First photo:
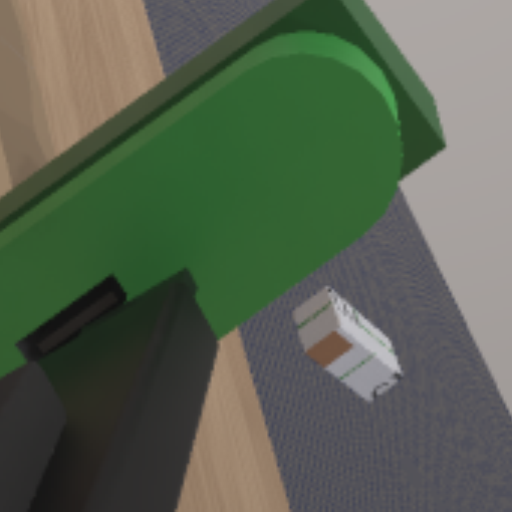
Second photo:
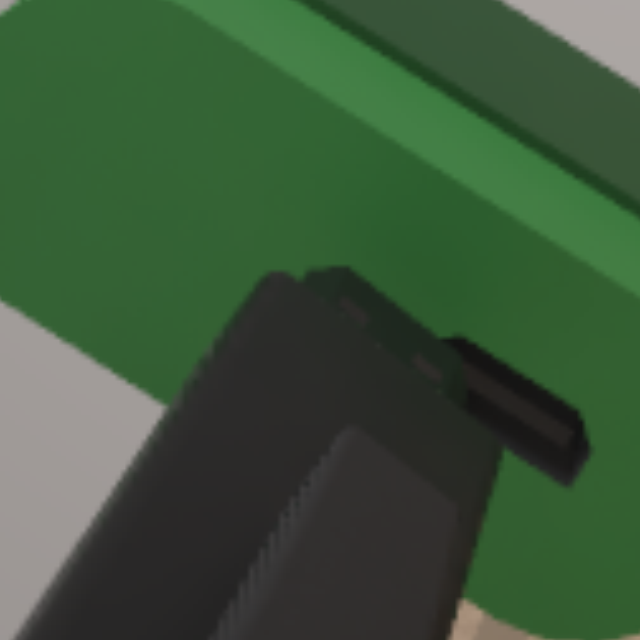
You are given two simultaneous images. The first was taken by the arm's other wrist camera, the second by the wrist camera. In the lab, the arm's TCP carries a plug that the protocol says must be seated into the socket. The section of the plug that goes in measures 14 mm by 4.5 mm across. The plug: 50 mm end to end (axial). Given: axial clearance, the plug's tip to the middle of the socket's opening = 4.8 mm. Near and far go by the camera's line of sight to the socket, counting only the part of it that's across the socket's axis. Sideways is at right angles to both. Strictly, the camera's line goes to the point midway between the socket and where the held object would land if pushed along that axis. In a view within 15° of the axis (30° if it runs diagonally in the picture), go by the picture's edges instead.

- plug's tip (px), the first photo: (145, 313)
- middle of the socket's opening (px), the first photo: (75, 325)
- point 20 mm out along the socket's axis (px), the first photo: (20, 430)
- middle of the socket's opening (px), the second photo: (502, 404)
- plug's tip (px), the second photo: (385, 334)
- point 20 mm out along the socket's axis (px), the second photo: (446, 587)
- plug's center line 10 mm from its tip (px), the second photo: (347, 416)
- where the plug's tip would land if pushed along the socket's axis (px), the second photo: (401, 301)
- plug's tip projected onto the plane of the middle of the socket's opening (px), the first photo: (153, 292)
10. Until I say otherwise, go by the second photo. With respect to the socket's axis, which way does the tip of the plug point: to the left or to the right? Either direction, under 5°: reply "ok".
ok
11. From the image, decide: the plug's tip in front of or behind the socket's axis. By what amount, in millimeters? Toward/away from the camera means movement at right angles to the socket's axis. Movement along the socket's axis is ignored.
4.1 mm in front
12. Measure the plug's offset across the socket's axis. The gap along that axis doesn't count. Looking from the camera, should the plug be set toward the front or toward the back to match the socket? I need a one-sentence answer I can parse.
It should be set toward the back.
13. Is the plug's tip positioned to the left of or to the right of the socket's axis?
left
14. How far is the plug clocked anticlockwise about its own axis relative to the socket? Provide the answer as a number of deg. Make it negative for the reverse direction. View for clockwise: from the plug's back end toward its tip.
-5.5
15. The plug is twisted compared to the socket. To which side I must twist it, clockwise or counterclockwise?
Counterclockwise
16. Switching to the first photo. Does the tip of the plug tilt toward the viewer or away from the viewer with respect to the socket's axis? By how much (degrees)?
0.3° away
